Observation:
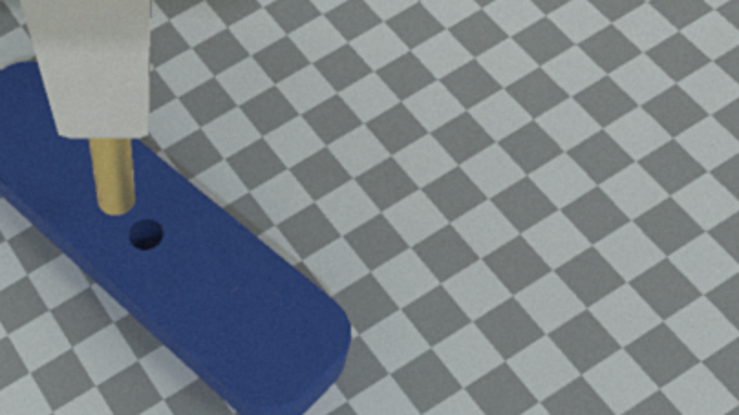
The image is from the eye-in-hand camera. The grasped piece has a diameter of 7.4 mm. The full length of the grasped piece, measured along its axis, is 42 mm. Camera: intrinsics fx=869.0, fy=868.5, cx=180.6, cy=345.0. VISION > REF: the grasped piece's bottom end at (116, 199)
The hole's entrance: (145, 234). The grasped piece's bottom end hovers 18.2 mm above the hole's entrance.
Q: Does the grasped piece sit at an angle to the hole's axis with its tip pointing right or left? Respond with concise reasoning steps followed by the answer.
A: Tip at (116, 199)
10 mm back along its center line: (112, 167)
If it were straight, that would be at (107, 172)
The difference has a component of 6.3 px right
At about 5.36 px/mm, that's 6.3 / 5.36 = 1.2 mm
Its top leans asin(1.2 / 10) = 7° that way, so its tip points left
=> Left
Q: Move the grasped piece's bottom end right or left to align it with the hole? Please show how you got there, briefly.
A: Tip at (116, 199), hole at (145, 234)
Gap along the axis ≈ 18.2 mm
Pushed straight in, it lands at (130, 242)
Its miss has a component of 17.4 px left
Scale that way ≈ 4.61 px/mm
Offset = 17.4 / 4.61 = 3.8 mm
=> Right
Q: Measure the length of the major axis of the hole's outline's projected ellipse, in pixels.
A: 35
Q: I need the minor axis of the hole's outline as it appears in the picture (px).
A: 31
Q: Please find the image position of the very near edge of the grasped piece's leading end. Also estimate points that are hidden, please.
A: (121, 214)
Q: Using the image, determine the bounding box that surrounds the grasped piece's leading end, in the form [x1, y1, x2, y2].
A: [97, 184, 135, 214]
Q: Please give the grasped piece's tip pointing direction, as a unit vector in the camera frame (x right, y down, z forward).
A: [0.00, 0.44, 0.90]
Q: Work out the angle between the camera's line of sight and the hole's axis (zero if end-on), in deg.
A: 29
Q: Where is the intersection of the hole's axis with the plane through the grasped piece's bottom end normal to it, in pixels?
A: (133, 190)
